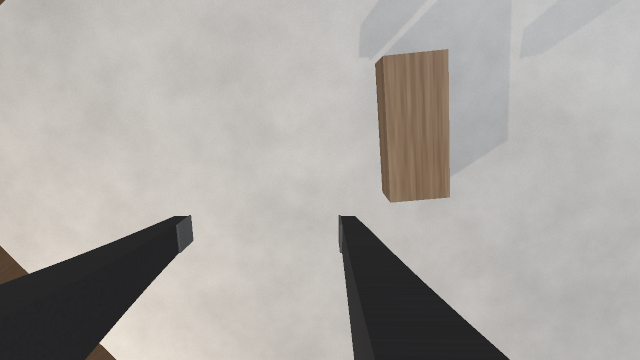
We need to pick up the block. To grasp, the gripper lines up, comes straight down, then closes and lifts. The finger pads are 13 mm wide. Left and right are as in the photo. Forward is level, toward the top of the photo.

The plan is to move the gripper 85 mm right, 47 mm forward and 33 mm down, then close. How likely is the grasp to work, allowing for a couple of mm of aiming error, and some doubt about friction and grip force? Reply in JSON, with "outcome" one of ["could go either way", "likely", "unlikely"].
{"outcome": "unlikely"}

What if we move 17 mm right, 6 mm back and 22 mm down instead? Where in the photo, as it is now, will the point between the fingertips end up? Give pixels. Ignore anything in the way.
(303, 224)

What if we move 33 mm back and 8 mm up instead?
(264, 298)

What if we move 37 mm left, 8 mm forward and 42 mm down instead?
(218, 191)

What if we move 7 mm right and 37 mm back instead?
(282, 295)

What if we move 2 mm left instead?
(262, 227)

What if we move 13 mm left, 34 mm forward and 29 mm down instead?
(249, 152)

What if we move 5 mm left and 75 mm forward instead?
(247, 66)
